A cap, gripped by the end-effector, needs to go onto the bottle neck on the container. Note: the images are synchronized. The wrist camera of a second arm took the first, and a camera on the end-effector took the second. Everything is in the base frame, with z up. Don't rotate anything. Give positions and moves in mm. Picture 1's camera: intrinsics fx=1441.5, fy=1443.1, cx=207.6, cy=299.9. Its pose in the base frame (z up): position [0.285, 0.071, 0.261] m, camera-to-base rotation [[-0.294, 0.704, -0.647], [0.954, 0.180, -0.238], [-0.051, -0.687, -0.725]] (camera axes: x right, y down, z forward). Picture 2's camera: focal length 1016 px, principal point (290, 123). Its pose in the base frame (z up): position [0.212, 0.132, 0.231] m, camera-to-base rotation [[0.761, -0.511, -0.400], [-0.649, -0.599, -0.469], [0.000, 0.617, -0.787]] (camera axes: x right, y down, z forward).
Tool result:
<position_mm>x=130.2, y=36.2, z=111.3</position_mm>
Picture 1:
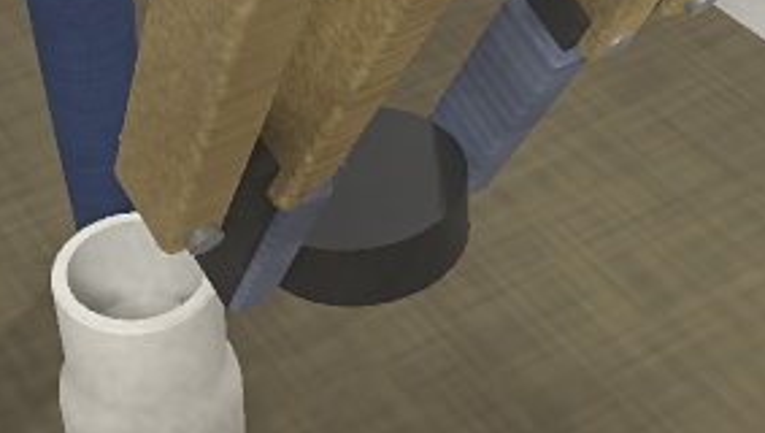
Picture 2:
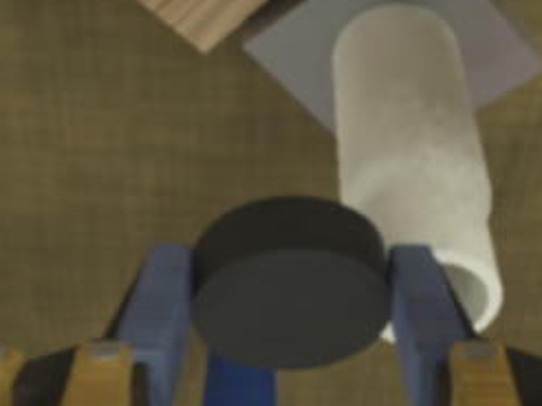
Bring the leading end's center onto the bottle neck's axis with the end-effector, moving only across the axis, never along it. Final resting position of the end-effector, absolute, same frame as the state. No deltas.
x=136.0, y=1.7, z=111.3
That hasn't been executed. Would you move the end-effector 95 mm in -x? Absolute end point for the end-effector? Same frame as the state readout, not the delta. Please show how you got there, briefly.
Now at x=130.2, y=36.2, z=111.3
Move by x=-95.0, y=0.0, z=0.0
x: 130.2 - 95.0 = 35.2
y: 36.2 + 0.0 = 36.2
z: 111.3 + 0.0 = 111.3
Answer: x=35.2, y=36.2, z=111.3
